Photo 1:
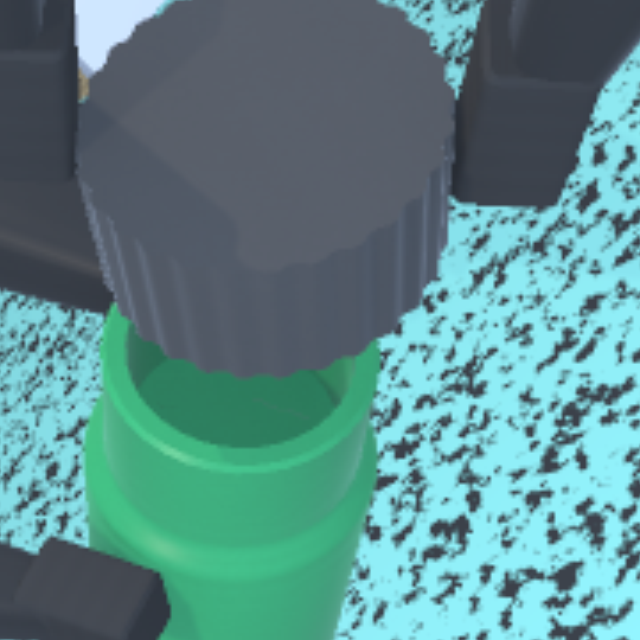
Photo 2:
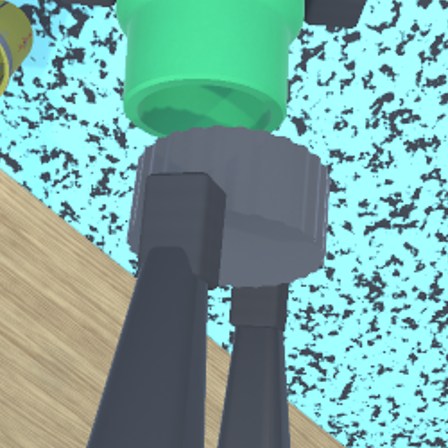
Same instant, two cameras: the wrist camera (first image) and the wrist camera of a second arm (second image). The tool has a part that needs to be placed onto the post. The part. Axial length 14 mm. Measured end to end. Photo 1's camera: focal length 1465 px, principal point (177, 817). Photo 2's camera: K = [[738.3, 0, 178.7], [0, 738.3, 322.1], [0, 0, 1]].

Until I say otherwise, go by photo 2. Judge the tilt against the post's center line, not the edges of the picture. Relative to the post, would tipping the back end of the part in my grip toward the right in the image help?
Yes

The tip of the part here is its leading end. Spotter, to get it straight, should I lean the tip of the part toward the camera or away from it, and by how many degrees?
Toward the camera, 8°

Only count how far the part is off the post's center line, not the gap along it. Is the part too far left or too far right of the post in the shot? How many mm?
Right, 5.4 mm

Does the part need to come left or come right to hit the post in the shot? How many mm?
Left, 5.4 mm

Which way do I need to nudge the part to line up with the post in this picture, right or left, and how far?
Left, 5.4 mm
